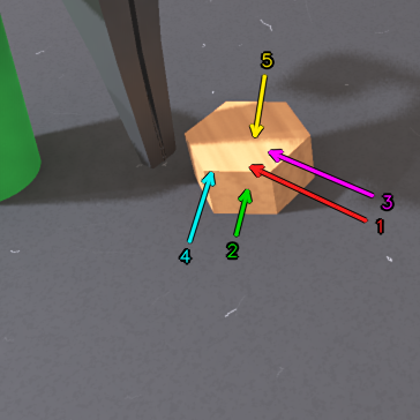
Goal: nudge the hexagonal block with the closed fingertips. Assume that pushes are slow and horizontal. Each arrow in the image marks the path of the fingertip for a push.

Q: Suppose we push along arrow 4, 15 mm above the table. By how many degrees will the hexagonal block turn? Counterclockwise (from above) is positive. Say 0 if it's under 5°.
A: -19
